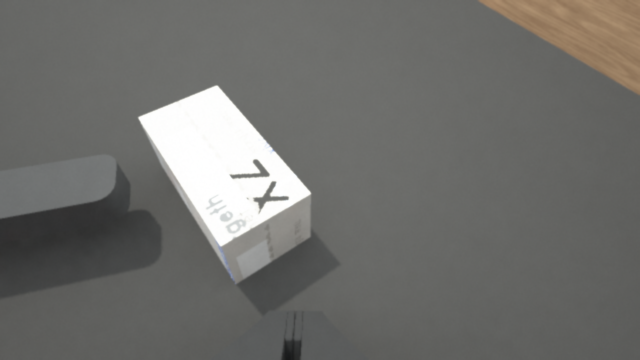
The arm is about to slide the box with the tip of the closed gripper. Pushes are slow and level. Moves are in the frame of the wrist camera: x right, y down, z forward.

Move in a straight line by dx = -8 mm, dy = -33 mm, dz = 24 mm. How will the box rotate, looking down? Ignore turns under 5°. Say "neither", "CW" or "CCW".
CCW
